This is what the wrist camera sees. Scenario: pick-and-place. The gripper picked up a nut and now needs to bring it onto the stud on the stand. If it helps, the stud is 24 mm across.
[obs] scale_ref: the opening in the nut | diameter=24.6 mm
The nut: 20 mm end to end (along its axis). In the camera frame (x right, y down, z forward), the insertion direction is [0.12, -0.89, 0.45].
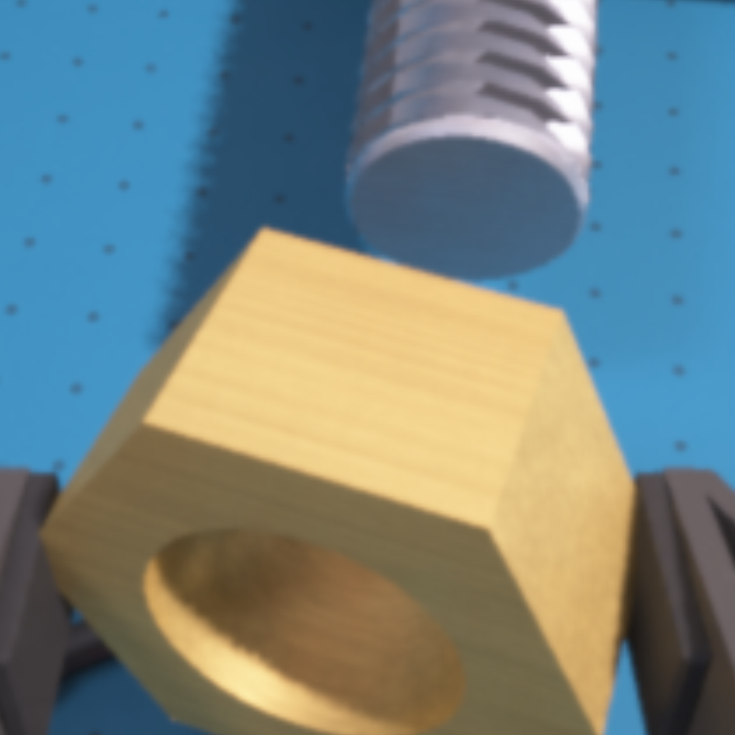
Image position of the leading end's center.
x=386, y=443
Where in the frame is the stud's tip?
x=463, y=214
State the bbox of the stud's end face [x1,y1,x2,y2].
[351, 135, 580, 281]
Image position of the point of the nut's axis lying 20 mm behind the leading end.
x=302, y=637
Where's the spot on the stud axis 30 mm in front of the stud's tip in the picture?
x=435, y=499
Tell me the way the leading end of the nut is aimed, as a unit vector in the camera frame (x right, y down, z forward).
[0.32, -0.71, 0.62]
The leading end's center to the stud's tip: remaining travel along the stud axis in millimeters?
27 mm
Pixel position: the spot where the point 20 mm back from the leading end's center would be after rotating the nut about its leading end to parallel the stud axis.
x=358, y=677
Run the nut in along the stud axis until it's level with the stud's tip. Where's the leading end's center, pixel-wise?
x=418, y=185
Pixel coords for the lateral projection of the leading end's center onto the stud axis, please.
x=438, y=467
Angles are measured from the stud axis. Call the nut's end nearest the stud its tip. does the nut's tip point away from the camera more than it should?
yes
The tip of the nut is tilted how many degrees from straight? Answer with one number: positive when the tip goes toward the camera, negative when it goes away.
-14°
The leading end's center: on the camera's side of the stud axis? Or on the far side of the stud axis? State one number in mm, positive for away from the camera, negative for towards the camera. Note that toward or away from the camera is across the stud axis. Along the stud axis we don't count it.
-3
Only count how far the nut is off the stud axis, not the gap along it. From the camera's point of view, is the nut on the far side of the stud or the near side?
The near side
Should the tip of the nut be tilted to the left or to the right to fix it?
The tip should be tilted to the left.
